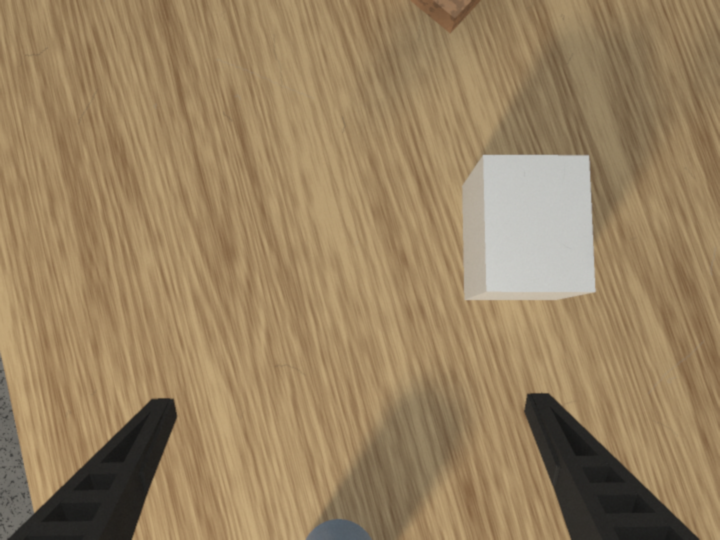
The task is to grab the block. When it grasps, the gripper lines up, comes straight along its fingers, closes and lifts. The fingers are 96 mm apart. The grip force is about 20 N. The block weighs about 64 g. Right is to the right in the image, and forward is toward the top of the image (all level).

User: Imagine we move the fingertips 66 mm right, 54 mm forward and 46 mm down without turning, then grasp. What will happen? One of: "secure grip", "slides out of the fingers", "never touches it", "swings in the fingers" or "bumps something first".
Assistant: secure grip

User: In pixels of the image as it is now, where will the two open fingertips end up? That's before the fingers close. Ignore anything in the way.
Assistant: [401, 241] and [662, 238]

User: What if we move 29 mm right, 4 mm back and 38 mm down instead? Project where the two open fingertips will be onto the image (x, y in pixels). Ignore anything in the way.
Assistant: [296, 407] and [578, 403]

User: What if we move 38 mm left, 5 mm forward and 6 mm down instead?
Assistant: [51, 385] and [386, 380]

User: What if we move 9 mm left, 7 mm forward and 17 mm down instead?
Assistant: [165, 378] and [478, 374]

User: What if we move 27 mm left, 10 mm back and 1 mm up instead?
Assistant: [75, 445] and [429, 440]

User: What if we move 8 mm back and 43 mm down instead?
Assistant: [214, 415] and [490, 411]

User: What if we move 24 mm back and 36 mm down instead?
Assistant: [207, 468] and [496, 463]

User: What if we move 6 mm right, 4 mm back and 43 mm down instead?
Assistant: [232, 403] and [507, 399]
